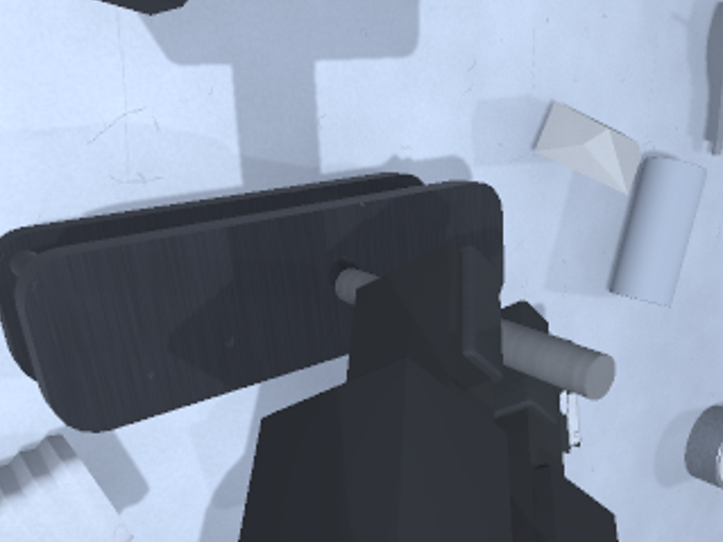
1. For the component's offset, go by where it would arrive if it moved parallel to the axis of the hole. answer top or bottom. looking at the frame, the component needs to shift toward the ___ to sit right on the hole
top
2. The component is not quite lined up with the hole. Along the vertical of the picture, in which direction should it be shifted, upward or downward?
Upward
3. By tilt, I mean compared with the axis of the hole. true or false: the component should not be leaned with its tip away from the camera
false
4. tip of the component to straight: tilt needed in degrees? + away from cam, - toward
+2.2°
